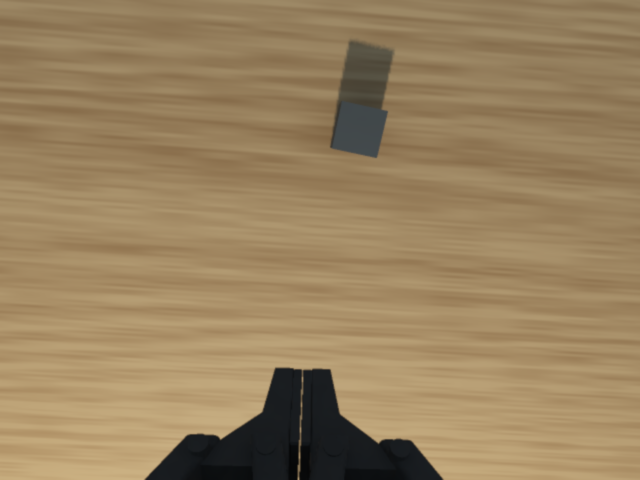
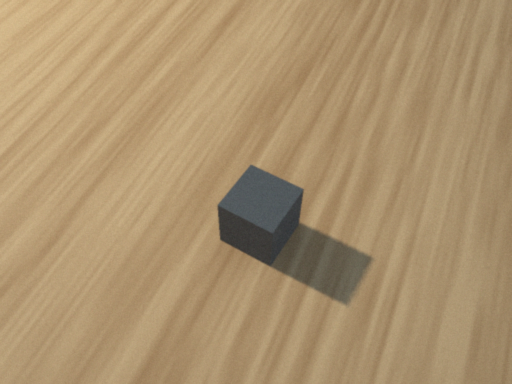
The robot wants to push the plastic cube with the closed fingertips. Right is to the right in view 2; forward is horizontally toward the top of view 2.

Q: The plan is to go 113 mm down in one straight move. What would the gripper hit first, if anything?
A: Nothing
